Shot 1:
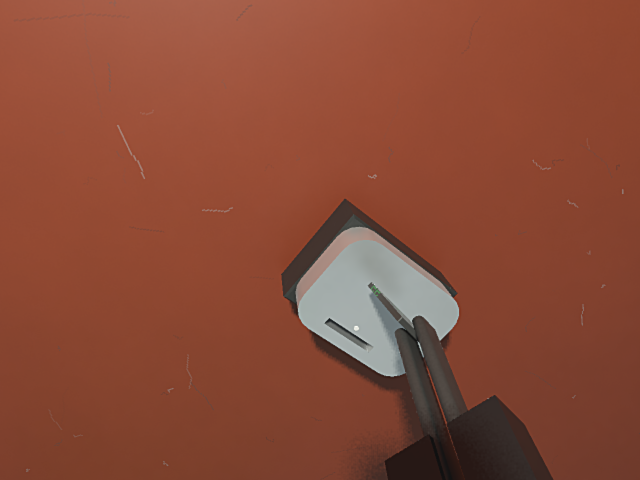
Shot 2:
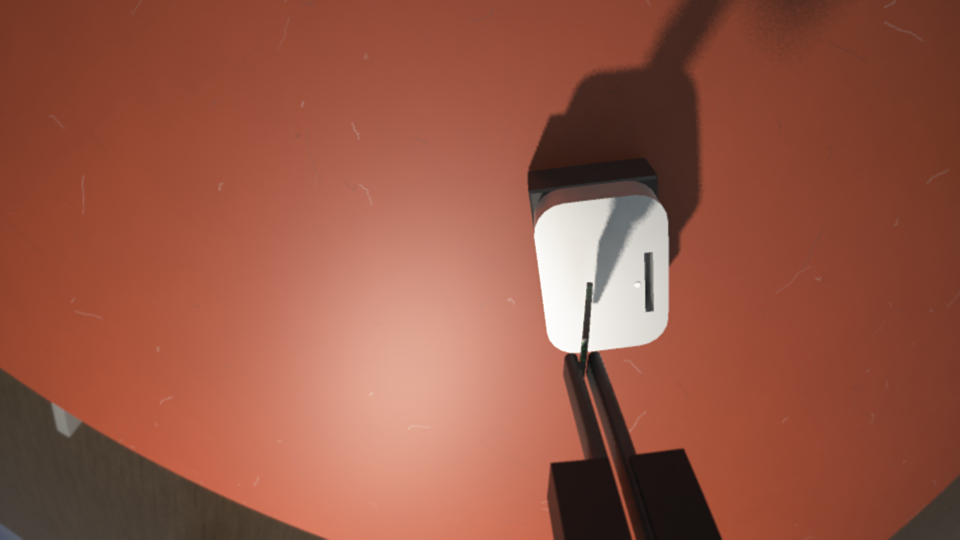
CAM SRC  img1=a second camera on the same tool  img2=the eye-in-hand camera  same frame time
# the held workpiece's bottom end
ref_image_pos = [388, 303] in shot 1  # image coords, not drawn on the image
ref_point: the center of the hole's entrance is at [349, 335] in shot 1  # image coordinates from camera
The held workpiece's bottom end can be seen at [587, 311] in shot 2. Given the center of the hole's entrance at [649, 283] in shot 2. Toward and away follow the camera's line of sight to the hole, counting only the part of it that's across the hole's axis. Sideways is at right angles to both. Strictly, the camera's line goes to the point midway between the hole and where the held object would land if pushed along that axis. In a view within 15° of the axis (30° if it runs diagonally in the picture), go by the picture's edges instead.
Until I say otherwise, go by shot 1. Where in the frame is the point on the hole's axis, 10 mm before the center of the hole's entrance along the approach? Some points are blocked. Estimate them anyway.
[353, 349]
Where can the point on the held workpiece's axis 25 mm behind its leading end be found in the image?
[414, 331]
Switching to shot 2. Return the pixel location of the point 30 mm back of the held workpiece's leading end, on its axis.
[582, 365]
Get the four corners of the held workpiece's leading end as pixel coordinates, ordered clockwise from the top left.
[586, 281], [593, 282], [587, 338], [581, 338]
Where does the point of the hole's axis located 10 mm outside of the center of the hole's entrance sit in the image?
[654, 297]
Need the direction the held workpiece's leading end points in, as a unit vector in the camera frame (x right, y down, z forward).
[0.22, -0.49, 0.84]
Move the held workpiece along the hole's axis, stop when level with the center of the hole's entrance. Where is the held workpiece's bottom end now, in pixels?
[584, 296]
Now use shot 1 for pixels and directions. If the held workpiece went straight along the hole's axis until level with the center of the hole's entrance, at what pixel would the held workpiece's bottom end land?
[382, 291]
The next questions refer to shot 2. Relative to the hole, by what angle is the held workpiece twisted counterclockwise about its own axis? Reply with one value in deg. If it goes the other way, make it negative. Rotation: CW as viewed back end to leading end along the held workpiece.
-9
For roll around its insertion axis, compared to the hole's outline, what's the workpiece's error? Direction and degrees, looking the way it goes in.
Clockwise 9°
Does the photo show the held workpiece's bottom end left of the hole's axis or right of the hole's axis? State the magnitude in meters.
left, 0.0242 m
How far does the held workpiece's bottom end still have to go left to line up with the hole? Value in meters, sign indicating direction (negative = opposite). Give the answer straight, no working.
-0.0242
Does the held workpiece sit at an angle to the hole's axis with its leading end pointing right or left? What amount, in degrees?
right, 8°
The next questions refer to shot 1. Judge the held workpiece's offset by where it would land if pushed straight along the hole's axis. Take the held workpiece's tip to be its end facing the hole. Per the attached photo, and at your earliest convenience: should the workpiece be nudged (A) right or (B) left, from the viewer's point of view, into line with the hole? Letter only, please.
B
